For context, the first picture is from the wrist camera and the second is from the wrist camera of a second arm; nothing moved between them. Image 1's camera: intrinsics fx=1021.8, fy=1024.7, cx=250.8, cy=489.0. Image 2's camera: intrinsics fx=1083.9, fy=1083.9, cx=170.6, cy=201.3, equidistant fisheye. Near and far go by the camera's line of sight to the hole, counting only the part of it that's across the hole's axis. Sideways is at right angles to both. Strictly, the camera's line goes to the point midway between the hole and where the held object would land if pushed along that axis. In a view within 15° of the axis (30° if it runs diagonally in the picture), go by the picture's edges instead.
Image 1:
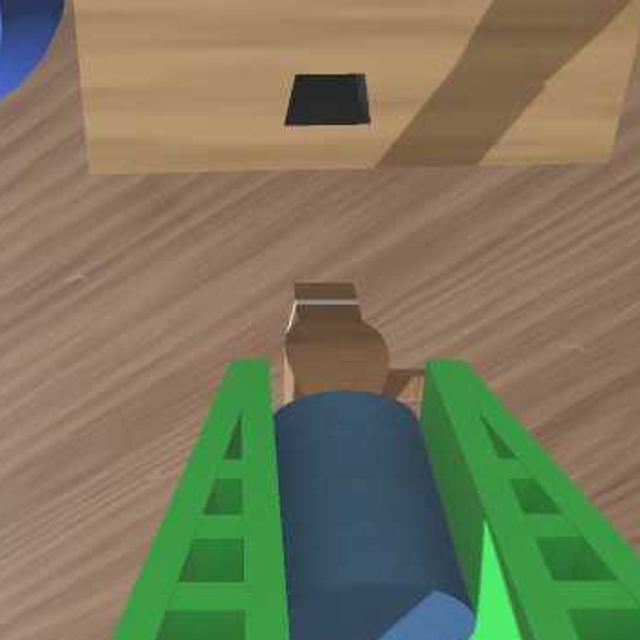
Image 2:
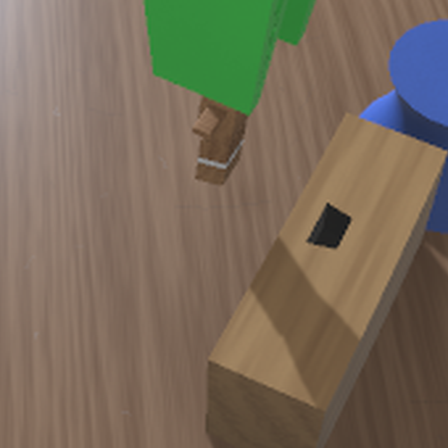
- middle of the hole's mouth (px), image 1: [328, 100]
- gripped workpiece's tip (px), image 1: [322, 301]
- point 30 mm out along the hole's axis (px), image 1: [378, 213]
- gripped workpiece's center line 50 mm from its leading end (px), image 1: [366, 563]
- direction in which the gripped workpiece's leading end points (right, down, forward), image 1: [-0.02, -0.58, 0.81]
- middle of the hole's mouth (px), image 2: [330, 228]
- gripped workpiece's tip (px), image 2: [218, 168]
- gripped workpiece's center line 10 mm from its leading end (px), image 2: [224, 132]
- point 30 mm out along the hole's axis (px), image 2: [349, 120]
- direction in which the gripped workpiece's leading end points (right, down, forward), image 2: [-0.07, 0.62, 0.78]
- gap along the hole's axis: 4.1 mm
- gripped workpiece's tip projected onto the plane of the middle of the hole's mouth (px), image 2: [218, 182]
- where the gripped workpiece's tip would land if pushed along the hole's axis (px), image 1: [317, 285]

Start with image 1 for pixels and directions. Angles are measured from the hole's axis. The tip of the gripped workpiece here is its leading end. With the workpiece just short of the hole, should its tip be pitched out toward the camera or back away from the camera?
Out toward the camera

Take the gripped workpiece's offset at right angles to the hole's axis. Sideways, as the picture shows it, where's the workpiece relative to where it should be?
Too far left

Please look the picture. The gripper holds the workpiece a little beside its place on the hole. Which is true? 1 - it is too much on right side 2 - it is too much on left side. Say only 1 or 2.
2

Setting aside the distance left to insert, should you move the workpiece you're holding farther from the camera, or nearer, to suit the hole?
Nearer

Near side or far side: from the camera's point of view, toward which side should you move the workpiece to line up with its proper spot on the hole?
Near side

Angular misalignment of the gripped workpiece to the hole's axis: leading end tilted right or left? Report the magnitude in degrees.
right, 3 deg

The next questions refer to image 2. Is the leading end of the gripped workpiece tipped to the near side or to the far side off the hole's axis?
near side

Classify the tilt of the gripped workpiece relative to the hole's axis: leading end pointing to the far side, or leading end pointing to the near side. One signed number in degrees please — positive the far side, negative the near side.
-3
